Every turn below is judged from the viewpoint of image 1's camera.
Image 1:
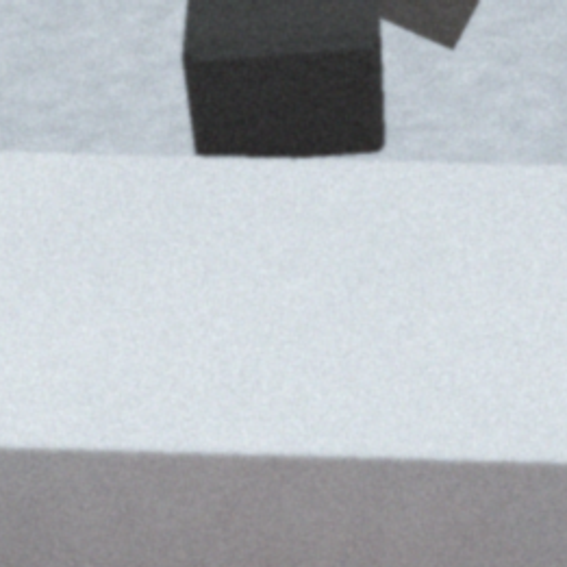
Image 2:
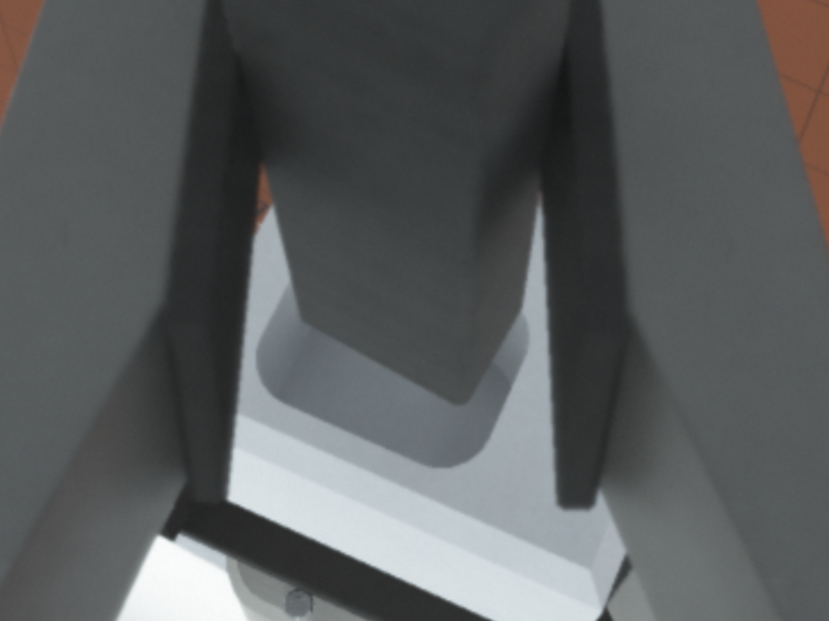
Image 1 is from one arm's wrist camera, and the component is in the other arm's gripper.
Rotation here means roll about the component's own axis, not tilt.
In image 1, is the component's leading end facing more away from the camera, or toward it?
Toward

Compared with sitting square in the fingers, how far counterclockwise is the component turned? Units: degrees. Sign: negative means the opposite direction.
29

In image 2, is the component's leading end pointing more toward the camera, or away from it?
Away
